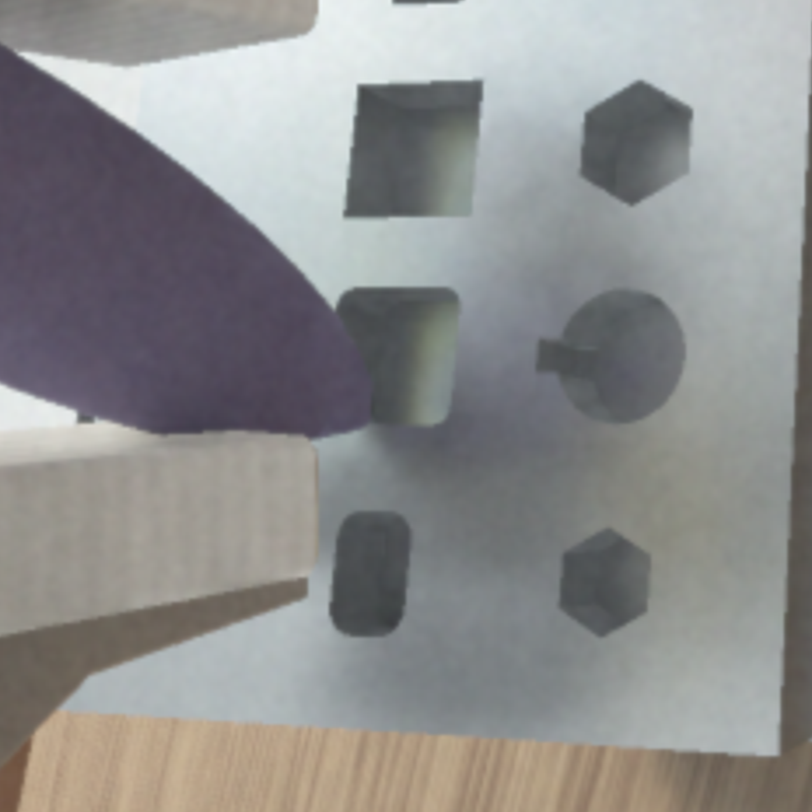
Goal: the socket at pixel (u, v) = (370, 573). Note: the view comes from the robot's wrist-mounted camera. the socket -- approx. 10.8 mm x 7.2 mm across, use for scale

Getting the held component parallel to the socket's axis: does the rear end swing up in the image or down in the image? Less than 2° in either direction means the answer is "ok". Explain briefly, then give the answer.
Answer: Tip at [355, 404]
30 mm back along its center line: [67, 248]
If it were straight, that would be at [68, 360]
The difference has a component of 115.3 px up in the image
At about 14.95 px/mm, that's 115.3 / 14.95 = 7.7 mm
Its rear end leans asin(7.7 / 30) = 15° that way, so its tip points down in the image
Final answer: down
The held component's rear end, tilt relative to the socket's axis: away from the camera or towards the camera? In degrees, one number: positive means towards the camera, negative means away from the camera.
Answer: -5
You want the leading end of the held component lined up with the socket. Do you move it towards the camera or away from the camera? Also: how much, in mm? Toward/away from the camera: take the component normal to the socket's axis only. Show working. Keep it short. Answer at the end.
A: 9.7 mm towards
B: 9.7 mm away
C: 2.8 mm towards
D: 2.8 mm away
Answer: Tip at [355, 404], socket at [370, 573]
Gap along the axis ≈ 1.1 mm
Pushed straight in, it lands at [362, 406]
Its miss has a component of 28.6 px away from the camera
Scale that way ≈ 10.19 px/mm
Offset = 28.6 / 10.19 = 2.8 mm
Final answer: C
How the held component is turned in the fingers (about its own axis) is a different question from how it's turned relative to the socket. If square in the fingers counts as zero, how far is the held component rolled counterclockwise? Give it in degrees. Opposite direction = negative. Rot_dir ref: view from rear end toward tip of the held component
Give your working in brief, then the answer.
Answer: Across its tip, its midline runs from [353, 431] to [357, 378]
Square in the fingers, that would run from [346, 432] to [364, 377]
So it's rolled about 16° counterclockwise
Final answer: +16
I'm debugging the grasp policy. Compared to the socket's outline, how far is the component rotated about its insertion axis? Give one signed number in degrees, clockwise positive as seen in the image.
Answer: -14°
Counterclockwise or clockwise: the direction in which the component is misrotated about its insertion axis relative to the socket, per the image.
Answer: counterclockwise
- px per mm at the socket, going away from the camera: 10.3
